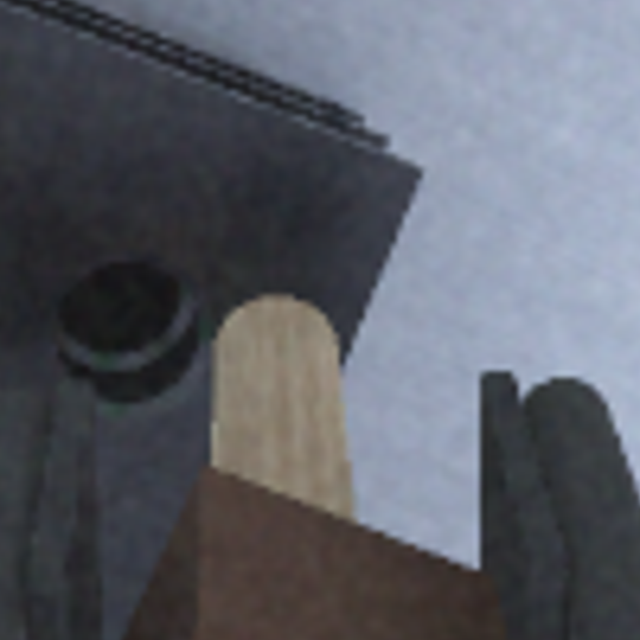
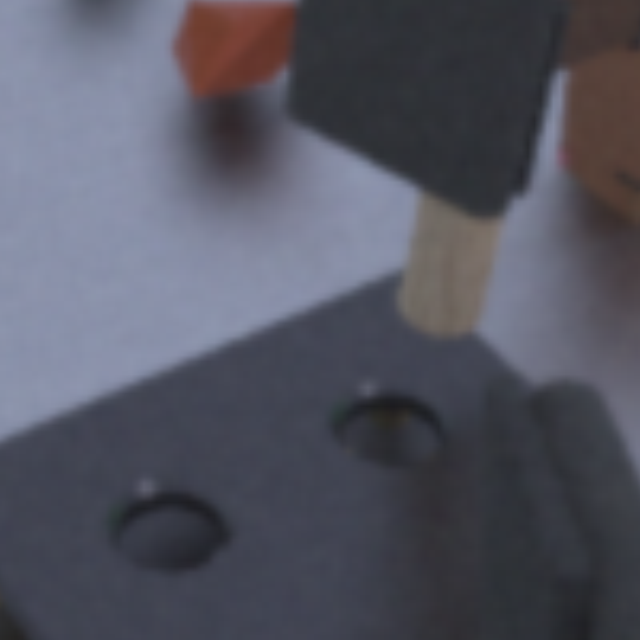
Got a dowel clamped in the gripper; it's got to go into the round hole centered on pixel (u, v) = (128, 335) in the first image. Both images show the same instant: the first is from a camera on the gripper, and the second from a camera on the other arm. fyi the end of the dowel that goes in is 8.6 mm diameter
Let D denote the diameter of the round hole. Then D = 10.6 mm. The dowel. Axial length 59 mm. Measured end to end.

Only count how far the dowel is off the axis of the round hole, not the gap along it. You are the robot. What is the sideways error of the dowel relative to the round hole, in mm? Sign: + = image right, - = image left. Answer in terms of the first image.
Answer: +9.7 mm
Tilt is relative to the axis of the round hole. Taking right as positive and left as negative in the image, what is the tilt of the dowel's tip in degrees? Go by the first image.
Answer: 6°
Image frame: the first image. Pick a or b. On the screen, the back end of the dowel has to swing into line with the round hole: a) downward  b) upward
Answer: b
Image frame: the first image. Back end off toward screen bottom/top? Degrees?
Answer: Toward screen bottom, 9°
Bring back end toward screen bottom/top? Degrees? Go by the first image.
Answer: Toward screen top, 9°
